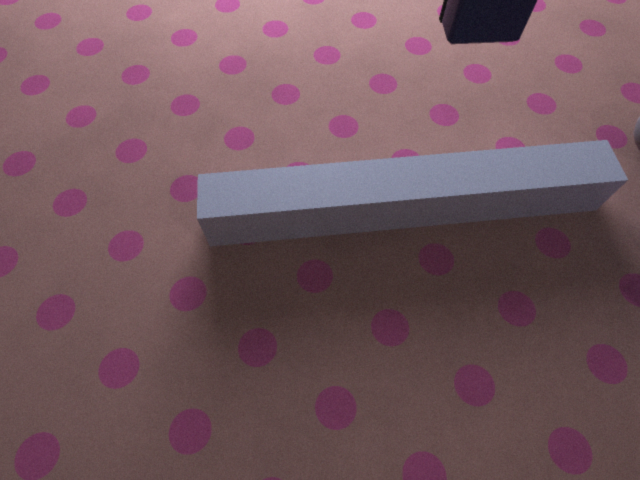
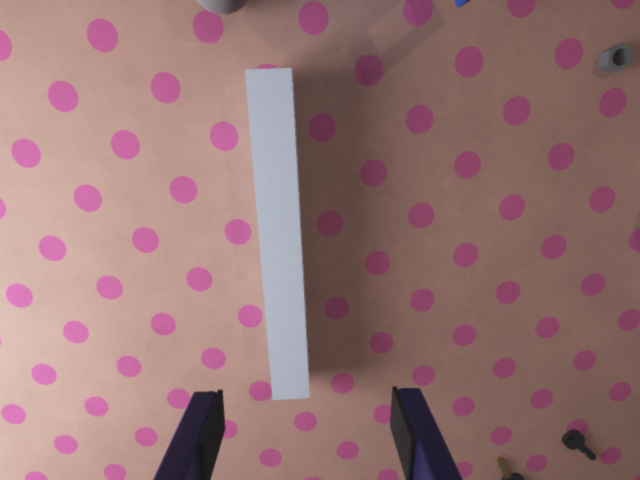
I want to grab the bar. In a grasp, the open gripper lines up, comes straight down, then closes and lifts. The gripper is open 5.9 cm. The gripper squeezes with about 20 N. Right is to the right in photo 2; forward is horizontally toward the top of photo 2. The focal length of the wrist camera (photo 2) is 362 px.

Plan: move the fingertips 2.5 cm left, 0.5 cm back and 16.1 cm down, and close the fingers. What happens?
It's held firmly, and lifts cleanly.

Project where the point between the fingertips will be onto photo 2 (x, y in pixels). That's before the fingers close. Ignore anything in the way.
(275, 272)

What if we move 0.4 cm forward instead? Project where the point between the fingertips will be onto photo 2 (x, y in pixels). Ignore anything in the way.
(309, 398)

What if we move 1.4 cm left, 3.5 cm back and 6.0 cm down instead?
(283, 386)
